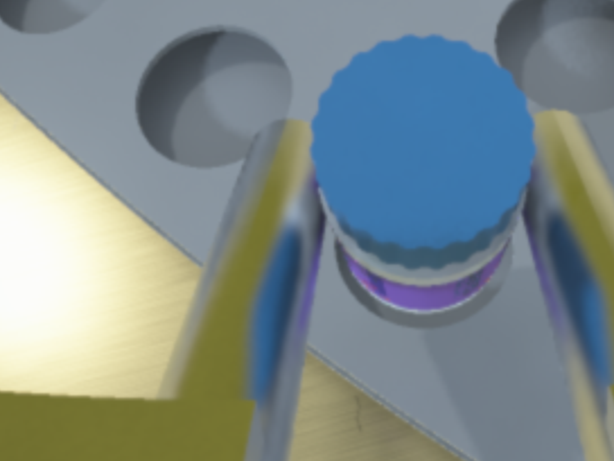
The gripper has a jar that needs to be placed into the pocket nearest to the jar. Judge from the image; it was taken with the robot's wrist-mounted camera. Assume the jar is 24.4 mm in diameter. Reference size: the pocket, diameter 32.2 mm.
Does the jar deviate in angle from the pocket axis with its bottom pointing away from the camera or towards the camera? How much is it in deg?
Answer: Away, 8 deg
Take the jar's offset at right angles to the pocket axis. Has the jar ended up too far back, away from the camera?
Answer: No
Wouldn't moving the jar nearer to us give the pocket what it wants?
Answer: No
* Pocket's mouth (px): (424, 241)
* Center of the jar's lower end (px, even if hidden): (423, 234)
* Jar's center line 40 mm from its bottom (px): (422, 155)
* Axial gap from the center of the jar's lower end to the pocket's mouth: 24 mm
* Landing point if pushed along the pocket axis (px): (425, 282)
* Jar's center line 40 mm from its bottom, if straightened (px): (419, 107)
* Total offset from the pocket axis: 8 mm
